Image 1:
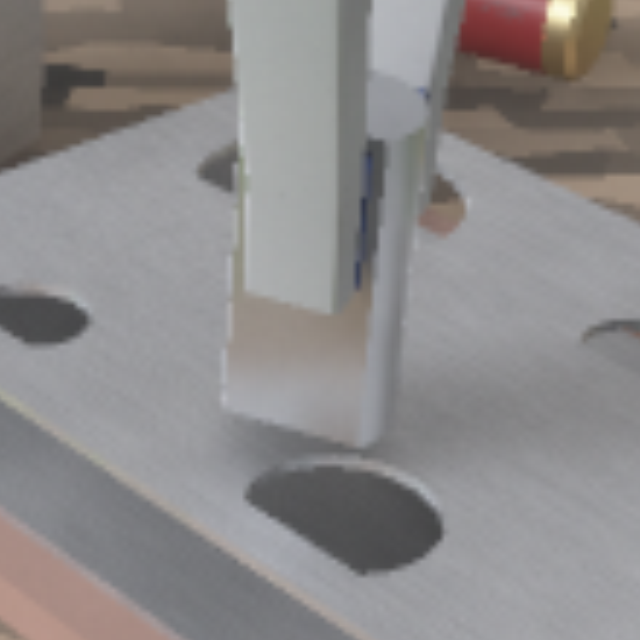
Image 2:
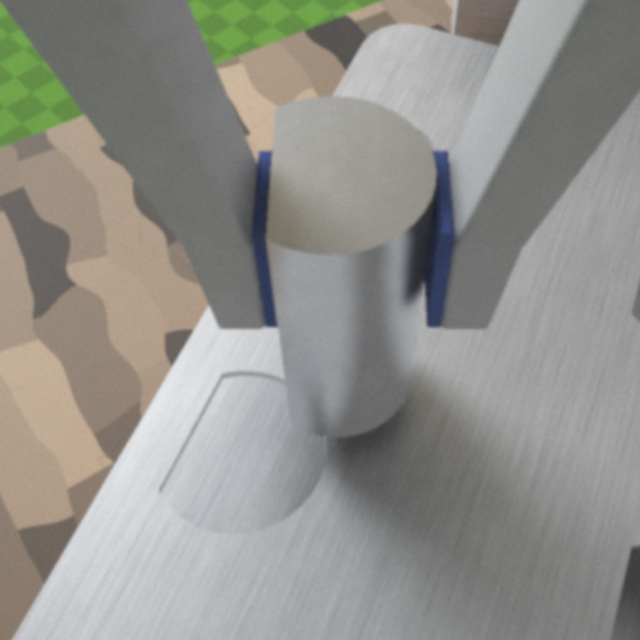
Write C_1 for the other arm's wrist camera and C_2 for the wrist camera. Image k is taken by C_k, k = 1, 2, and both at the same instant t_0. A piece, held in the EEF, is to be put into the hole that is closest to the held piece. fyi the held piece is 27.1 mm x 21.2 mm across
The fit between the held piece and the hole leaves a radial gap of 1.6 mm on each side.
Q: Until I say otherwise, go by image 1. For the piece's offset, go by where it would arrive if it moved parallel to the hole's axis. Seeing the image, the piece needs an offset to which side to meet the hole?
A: The right
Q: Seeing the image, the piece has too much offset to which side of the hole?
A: The left
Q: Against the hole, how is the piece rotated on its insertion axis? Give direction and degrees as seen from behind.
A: Anticlockwise 22°
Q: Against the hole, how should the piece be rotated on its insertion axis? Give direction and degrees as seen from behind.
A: Clockwise 22°
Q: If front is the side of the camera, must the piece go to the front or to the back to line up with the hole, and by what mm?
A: To the front, 20.1 mm.
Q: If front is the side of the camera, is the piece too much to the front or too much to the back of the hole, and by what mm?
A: Too much to the back, 20.1 mm.
